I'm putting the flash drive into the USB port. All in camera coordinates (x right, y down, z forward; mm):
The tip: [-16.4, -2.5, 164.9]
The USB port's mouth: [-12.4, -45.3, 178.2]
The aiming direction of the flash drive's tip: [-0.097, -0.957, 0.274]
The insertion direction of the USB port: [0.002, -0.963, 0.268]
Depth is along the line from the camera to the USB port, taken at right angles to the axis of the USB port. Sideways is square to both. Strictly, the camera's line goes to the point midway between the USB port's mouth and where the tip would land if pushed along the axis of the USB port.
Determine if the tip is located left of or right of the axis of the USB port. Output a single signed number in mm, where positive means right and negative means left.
-4.0

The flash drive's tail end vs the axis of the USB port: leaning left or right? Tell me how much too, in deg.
5.6° right

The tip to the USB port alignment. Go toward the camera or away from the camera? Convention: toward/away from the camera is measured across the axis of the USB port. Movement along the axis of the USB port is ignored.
away

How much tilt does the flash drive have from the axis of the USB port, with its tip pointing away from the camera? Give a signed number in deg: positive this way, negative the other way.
0.9
